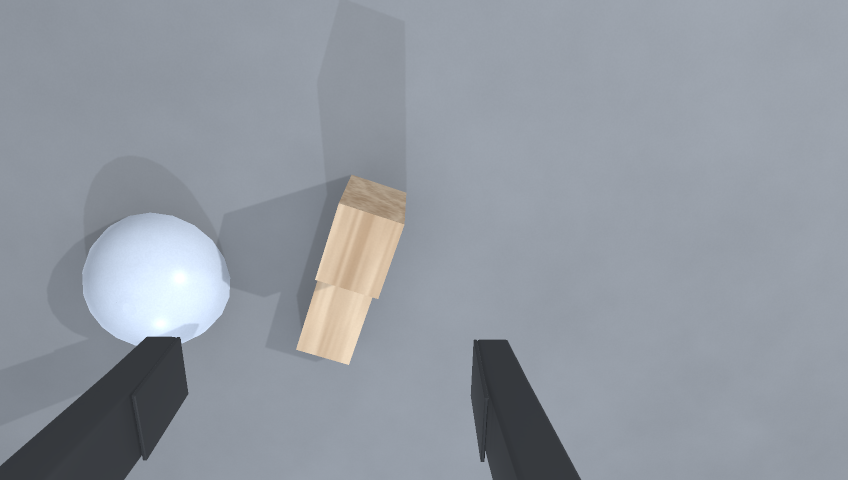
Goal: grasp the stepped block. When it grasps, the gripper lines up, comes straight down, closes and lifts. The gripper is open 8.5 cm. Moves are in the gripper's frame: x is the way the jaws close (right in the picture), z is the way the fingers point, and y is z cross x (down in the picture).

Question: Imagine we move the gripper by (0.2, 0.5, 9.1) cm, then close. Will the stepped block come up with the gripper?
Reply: Yes.
